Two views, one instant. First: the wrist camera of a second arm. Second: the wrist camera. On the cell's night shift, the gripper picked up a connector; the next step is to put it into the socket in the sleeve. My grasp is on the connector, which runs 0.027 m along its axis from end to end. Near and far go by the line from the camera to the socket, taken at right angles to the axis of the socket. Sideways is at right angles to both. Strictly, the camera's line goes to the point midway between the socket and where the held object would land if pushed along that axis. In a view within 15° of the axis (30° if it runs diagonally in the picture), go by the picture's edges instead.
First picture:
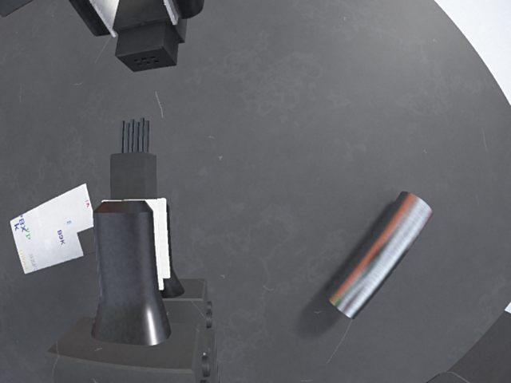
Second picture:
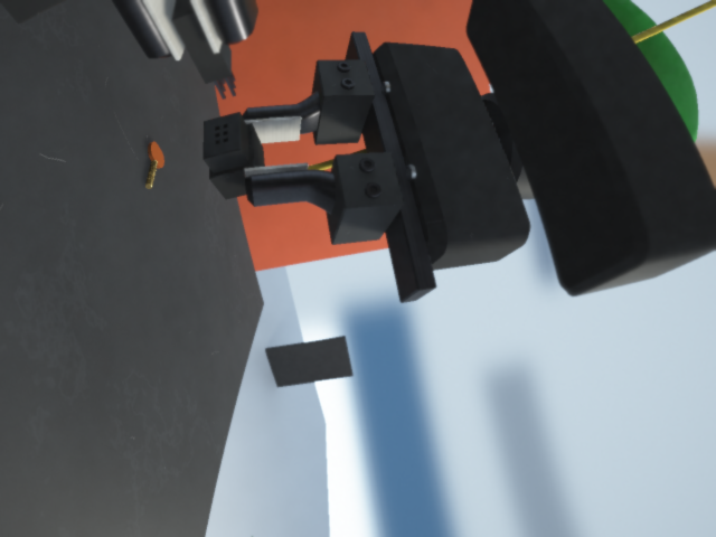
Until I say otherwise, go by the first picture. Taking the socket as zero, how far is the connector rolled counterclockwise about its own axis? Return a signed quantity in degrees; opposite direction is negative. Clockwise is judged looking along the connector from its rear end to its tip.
1
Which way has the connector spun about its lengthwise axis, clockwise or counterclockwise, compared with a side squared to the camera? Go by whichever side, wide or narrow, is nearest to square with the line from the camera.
counterclockwise
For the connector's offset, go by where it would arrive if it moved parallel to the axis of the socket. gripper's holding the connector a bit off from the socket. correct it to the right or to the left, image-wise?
to the right
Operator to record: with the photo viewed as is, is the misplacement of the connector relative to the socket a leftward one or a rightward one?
Leftward
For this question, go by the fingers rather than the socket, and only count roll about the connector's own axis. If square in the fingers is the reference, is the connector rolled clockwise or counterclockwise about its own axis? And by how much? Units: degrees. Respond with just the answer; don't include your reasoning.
counterclockwise, 11°
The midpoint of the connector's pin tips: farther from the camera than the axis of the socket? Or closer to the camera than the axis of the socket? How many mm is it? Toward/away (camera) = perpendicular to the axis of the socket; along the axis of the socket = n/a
closer, 9.0 mm
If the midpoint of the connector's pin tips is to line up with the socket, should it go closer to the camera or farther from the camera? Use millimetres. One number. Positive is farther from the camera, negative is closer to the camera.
9.0
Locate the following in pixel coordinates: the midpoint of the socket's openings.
[146, 61]
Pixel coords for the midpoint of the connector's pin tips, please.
[134, 120]
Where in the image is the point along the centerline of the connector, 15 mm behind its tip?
[133, 188]
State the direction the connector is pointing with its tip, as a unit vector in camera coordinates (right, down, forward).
[-0.02, -1.00, -0.01]
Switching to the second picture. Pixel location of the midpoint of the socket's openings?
[221, 133]
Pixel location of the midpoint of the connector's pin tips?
[229, 89]
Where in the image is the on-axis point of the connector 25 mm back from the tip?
[191, 9]
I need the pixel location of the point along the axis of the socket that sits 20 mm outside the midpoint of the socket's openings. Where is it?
[195, 89]
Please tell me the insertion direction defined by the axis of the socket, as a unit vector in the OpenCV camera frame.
[0.03, 0.26, 0.97]
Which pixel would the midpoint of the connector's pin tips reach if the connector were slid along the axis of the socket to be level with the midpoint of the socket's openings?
[250, 134]
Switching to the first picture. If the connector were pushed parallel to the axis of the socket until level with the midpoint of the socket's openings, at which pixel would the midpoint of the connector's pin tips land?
[142, 44]
